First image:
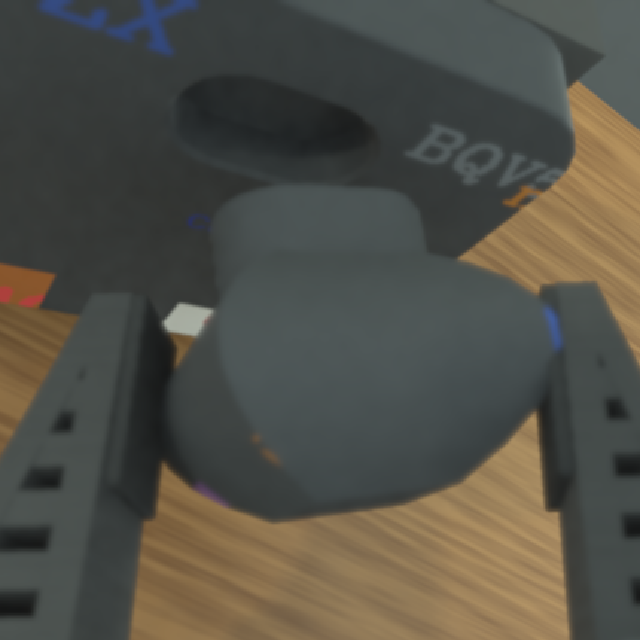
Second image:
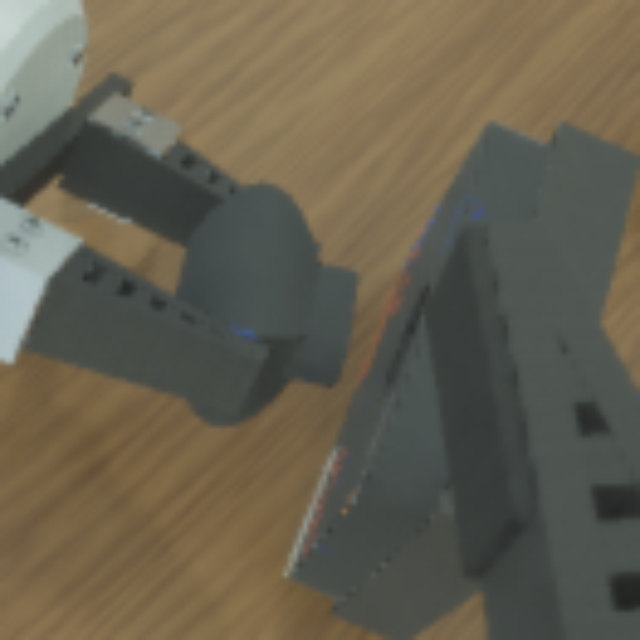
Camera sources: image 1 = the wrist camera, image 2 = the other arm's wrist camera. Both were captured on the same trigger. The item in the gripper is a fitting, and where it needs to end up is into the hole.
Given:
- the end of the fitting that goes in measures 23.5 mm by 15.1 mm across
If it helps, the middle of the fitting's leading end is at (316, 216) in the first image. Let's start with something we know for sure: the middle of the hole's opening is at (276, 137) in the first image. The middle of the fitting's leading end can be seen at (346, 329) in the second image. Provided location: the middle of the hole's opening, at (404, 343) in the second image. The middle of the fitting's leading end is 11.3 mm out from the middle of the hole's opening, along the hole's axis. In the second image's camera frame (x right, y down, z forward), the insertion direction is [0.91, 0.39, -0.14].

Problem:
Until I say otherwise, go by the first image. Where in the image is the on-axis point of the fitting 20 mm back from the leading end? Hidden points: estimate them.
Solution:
(345, 390)
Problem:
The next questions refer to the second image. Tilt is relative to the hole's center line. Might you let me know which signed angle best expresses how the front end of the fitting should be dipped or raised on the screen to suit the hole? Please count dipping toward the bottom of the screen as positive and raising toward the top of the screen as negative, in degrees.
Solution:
+11°
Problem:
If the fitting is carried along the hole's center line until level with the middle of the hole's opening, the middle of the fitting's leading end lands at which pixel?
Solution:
(403, 353)
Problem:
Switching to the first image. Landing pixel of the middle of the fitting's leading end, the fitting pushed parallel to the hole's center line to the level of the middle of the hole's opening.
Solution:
(314, 133)
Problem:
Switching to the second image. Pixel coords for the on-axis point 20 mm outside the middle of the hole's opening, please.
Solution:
(306, 302)
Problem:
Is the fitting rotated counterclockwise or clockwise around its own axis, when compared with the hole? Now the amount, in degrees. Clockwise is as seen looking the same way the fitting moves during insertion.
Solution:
8° counterclockwise
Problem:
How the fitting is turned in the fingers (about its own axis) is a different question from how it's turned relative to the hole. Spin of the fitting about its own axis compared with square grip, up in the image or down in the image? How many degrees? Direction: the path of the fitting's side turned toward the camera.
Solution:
27° down
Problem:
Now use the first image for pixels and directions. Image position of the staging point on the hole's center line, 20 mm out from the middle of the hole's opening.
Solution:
(277, 290)
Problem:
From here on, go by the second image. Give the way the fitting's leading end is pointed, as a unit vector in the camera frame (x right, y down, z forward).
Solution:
[0.97, 0.21, -0.13]
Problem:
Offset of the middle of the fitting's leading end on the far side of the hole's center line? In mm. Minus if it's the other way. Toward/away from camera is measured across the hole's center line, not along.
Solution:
-4.1
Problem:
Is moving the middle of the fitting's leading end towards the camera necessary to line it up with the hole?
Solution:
no
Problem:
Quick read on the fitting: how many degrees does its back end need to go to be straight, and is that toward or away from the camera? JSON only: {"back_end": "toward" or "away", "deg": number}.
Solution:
{"back_end": "away", "deg": 2}
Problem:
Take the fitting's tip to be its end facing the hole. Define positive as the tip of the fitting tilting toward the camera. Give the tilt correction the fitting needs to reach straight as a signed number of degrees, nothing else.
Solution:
2
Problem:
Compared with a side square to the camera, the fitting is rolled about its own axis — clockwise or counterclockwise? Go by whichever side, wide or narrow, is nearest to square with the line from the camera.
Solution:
counterclockwise
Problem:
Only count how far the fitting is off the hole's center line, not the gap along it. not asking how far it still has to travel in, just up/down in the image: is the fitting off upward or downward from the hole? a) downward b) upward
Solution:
a
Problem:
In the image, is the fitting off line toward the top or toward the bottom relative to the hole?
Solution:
Toward the bottom
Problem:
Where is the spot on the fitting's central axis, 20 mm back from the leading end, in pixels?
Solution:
(240, 306)
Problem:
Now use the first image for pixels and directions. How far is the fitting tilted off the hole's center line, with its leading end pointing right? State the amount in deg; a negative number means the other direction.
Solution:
-7
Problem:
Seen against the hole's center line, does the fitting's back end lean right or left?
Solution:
right
